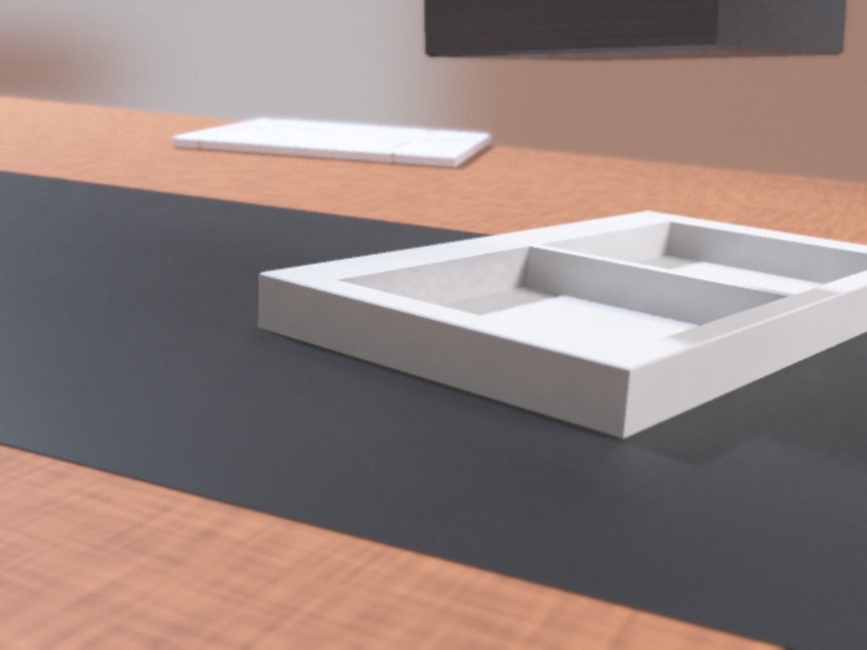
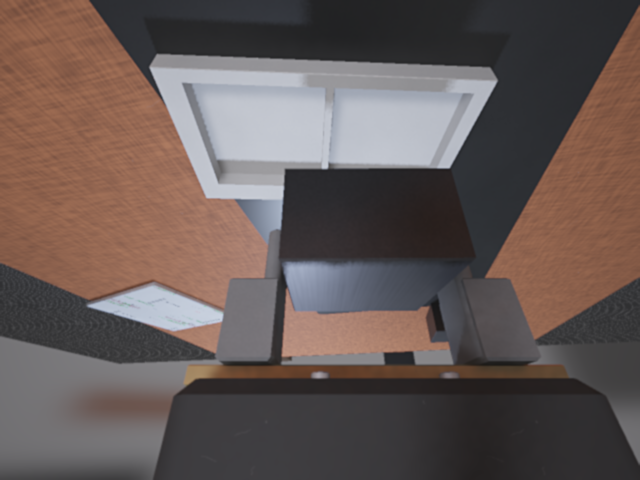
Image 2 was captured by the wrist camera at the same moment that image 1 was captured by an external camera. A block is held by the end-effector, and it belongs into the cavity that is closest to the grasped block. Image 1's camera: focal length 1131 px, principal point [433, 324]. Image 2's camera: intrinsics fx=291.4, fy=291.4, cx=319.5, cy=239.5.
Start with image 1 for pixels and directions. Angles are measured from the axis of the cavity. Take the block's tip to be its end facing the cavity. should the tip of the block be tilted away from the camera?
yes
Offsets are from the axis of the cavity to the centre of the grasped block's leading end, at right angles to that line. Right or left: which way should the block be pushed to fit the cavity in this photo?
It should be pushed to the left.
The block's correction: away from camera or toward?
Toward the camera.
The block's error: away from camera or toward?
Away from the camera.
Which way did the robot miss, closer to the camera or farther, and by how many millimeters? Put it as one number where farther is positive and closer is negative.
+16 mm
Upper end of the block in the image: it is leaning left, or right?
left
